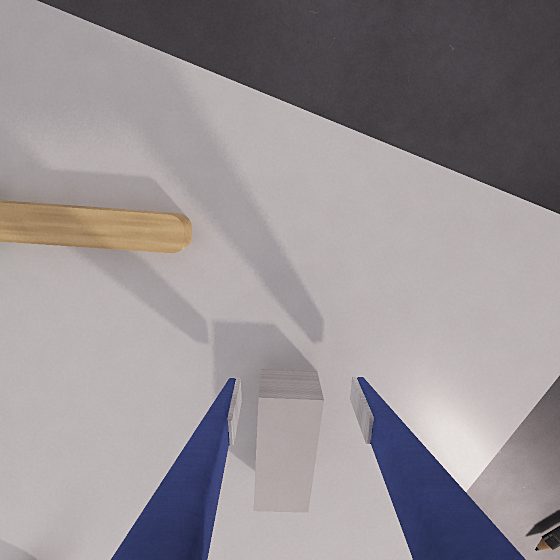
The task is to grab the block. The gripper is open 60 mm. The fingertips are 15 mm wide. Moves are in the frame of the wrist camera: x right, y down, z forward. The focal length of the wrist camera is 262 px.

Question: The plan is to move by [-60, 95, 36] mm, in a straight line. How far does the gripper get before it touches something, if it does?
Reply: About 34 mm
